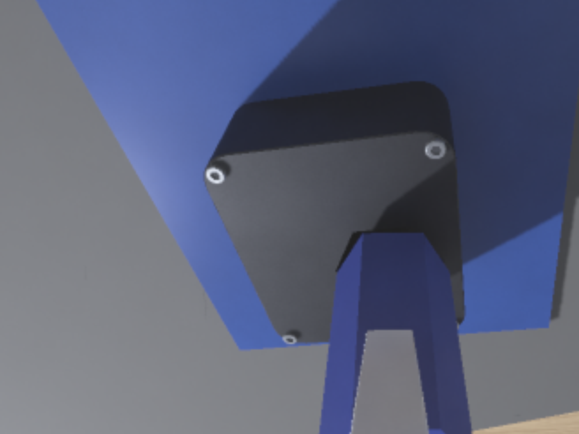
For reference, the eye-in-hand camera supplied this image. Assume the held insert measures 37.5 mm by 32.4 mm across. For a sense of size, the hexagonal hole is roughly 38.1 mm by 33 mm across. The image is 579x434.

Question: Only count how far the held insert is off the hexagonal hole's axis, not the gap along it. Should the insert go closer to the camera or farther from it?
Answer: Farther
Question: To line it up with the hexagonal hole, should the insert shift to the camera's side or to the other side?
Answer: the other side
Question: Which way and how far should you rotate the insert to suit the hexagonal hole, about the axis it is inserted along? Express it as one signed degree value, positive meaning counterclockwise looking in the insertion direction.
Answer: +8°
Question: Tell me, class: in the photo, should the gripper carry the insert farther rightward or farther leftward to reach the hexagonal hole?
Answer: It should carry it farther leftward.
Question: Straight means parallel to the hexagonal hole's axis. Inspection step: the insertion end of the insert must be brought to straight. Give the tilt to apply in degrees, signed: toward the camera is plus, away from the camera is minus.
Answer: 3°
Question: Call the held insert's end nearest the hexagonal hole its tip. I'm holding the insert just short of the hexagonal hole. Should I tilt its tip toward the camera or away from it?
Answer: Toward the camera.
